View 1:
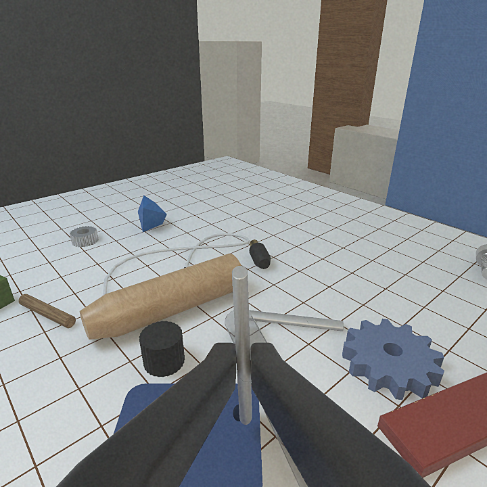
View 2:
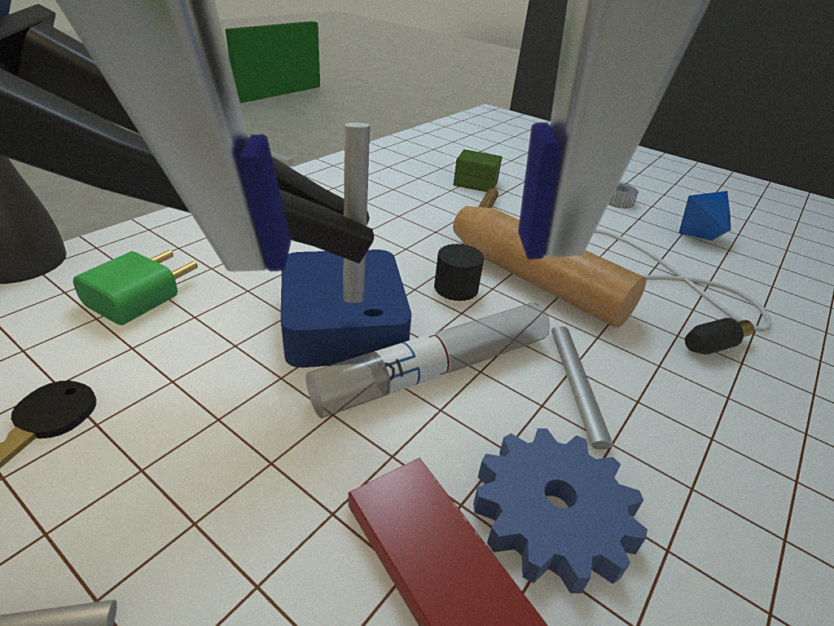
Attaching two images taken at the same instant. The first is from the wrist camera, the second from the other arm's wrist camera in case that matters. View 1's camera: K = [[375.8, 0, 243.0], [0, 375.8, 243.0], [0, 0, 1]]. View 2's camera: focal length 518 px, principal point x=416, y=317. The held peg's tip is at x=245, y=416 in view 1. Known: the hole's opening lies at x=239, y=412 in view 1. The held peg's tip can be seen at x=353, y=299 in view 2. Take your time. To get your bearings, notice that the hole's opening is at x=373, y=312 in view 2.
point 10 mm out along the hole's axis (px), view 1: x=238, y=398
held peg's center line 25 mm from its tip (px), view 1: x=244, y=374
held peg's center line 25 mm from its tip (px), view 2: x=354, y=248
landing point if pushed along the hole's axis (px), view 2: x=353, y=317
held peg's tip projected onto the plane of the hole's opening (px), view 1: x=245, y=430
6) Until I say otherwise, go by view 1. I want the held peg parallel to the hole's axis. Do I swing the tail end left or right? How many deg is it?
2° right
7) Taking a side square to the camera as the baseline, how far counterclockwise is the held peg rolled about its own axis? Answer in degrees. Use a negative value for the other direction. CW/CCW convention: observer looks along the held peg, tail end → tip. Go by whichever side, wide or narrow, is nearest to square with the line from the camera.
-2
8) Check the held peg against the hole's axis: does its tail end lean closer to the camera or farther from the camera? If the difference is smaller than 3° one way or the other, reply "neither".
neither
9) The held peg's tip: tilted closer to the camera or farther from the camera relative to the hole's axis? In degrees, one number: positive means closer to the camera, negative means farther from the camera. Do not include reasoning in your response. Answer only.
1
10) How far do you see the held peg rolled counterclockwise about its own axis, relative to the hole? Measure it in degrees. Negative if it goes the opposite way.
0
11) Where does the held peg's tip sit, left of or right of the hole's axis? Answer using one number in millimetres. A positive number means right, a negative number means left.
3.0
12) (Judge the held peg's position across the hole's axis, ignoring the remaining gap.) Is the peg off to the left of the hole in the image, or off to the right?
It's off to the right.
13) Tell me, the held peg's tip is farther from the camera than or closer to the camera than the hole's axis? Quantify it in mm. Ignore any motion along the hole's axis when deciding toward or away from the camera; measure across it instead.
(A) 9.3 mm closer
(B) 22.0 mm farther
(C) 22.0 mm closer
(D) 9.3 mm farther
A
